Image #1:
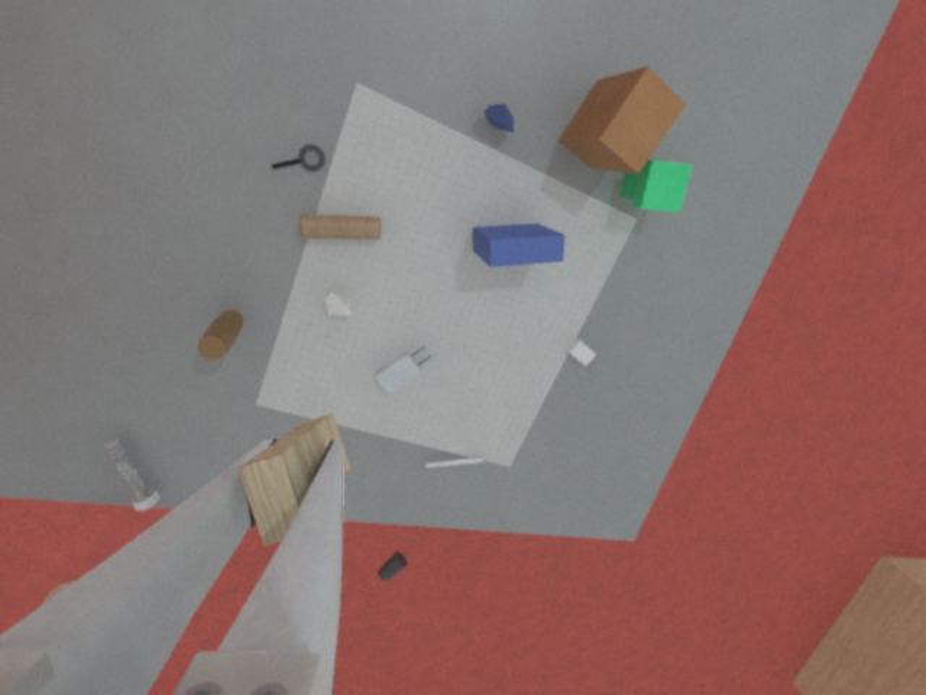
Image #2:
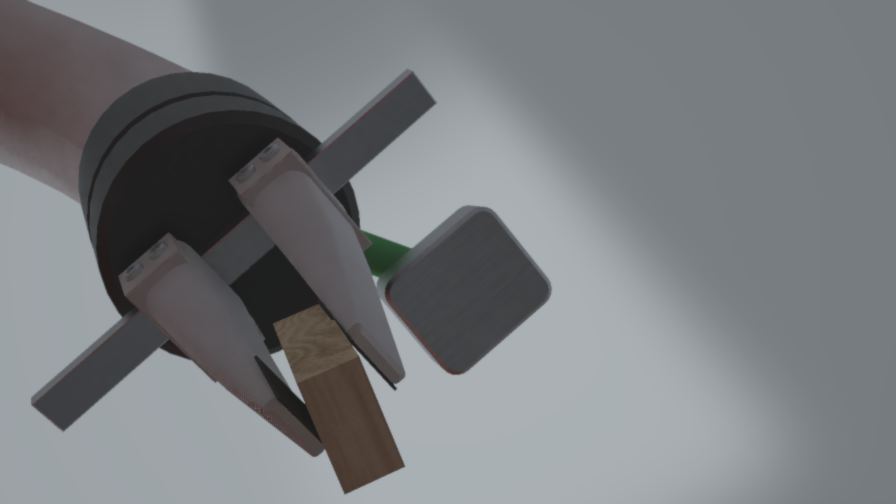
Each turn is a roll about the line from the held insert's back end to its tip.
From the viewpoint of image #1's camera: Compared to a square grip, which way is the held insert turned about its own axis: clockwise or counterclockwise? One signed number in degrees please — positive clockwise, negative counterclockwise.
-19
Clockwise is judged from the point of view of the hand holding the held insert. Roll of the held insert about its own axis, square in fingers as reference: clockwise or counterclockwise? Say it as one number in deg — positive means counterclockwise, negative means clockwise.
19
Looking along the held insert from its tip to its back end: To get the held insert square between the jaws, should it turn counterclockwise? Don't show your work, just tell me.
Yes
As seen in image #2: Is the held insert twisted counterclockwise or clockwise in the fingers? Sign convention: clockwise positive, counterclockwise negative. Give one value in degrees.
19
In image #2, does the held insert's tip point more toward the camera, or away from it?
Toward
